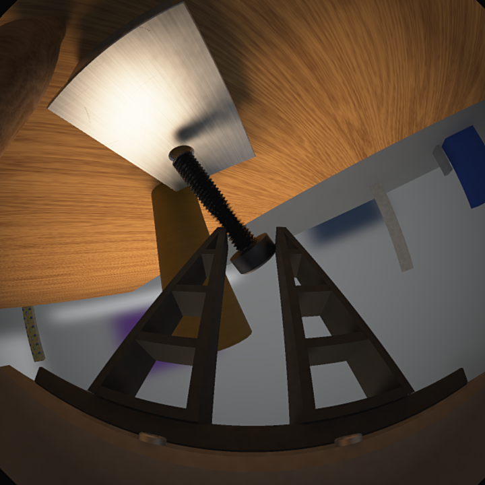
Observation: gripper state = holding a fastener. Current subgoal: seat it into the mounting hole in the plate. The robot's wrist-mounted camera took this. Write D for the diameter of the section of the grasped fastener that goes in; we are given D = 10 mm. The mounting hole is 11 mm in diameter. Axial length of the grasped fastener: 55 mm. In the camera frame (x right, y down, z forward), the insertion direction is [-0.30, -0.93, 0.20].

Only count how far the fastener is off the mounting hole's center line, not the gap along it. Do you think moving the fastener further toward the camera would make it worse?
Yes
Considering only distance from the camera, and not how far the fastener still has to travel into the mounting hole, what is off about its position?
It is too close to the camera
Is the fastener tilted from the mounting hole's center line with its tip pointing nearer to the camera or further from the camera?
Nearer
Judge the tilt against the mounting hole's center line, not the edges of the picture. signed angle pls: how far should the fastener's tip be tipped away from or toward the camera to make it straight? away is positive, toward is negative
+15°
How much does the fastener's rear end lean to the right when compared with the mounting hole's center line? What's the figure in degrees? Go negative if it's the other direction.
23
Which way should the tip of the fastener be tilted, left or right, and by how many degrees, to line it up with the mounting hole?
Right, 23 degrees
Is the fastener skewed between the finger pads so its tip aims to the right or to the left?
Left
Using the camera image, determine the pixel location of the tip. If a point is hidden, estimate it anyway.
(181, 158)
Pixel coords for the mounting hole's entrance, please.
(181, 154)
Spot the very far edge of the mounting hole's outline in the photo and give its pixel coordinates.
(182, 160)
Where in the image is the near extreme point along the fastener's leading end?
(181, 152)
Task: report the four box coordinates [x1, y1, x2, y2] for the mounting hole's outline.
[170, 146, 192, 161]
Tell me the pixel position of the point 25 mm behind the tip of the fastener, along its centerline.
(215, 203)
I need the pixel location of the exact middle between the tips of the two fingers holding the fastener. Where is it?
(251, 237)
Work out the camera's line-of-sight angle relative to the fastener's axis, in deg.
69
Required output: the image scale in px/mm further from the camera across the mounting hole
1.3
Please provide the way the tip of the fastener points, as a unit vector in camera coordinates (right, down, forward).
[-0.60, -0.79, -0.14]
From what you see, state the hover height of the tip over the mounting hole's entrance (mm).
8.5
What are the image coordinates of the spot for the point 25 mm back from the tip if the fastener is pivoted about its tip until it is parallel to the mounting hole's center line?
(192, 209)
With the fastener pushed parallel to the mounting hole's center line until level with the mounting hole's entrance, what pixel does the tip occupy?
(178, 144)
